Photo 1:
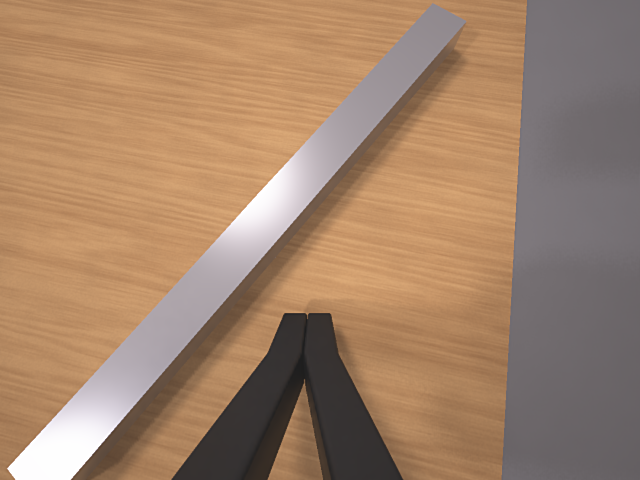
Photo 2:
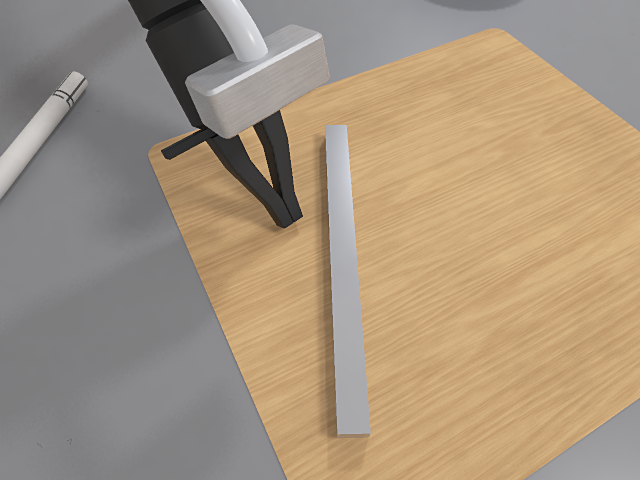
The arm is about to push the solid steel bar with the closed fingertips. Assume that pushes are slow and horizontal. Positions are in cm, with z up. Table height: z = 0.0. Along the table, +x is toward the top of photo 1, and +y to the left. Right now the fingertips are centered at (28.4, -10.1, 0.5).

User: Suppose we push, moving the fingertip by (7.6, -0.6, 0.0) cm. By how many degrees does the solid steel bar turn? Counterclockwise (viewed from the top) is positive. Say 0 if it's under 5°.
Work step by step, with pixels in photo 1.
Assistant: The push goes from (307, 328) to (324, 136).
In photo 1, it goes mostly up.
The center of mass is at (279, 212).
The push's line passes right of the center of mass.
Pushing up, right of the center of mass, turns it counterclockwise.
Answer: 10
